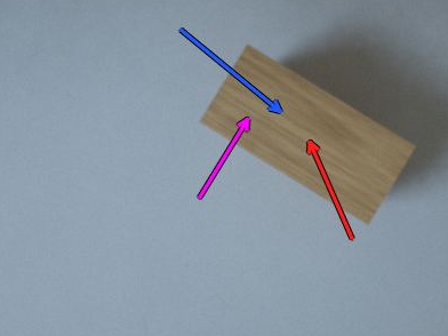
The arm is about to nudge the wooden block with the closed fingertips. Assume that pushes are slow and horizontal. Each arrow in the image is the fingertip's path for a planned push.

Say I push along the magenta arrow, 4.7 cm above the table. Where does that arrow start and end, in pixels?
From [199, 197] to [247, 119]

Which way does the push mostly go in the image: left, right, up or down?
up

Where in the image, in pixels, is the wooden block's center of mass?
[307, 136]

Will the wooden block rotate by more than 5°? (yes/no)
yes
